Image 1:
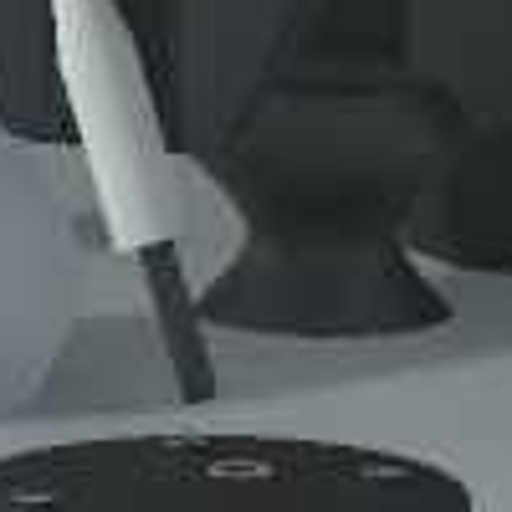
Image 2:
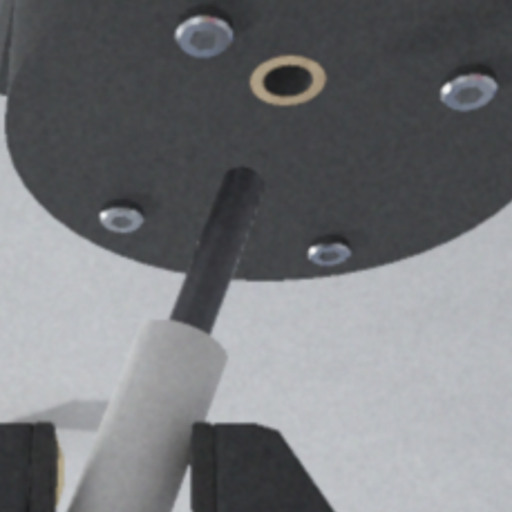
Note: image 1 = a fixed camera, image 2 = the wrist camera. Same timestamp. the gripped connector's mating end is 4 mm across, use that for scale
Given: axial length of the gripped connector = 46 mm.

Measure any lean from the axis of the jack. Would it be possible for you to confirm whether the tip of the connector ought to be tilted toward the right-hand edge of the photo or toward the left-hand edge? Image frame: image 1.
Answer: It ought to be tilted toward the left-hand edge.

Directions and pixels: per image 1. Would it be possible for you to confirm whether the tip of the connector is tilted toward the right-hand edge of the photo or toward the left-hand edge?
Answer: It is tilted toward the right-hand edge.

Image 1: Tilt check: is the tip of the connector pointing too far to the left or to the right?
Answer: right

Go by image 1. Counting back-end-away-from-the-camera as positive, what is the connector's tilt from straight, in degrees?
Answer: 5 degrees

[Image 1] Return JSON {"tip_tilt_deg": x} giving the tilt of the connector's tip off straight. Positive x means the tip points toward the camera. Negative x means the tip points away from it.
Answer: {"tip_tilt_deg": 5}

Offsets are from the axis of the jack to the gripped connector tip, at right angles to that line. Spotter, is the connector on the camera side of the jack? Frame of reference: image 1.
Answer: Yes

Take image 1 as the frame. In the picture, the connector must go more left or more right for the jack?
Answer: More right
